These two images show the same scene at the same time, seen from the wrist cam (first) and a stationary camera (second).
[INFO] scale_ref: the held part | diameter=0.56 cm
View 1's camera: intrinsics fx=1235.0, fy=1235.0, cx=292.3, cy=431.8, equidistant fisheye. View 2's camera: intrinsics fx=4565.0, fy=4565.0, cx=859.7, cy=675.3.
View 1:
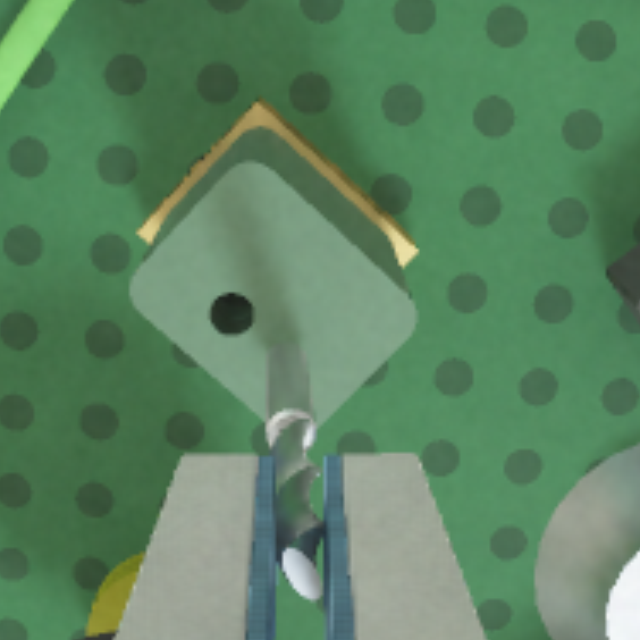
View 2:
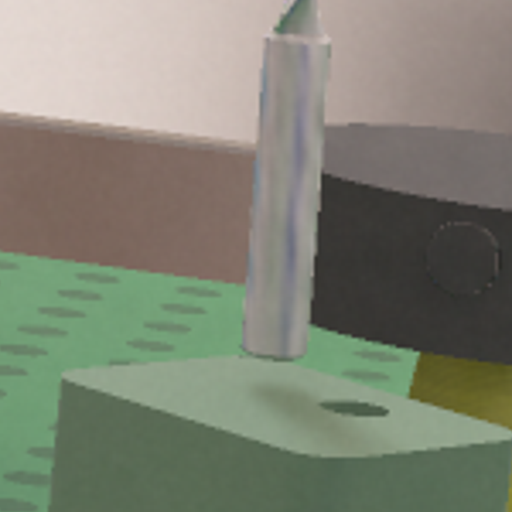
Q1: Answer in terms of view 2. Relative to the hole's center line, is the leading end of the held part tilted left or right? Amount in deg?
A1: Right, 2°

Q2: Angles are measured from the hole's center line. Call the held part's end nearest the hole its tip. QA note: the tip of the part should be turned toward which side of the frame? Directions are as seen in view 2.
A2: Left

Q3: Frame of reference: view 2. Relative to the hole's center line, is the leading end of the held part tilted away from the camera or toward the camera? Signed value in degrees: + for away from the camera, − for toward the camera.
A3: 0

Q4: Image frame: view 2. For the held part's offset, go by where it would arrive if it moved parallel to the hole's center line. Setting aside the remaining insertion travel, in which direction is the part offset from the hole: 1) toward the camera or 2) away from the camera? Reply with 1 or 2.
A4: 2

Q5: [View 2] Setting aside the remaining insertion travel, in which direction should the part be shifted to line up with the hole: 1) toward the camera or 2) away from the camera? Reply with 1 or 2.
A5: 1
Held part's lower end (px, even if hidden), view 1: (286, 360)
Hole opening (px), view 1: (231, 314)
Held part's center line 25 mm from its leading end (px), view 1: (291, 426)
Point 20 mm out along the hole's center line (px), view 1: (223, 359)
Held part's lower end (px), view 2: (273, 355)
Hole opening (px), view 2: (354, 408)
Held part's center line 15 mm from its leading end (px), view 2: (287, 181)
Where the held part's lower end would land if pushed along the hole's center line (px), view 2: (270, 385)
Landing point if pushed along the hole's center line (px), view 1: (286, 354)
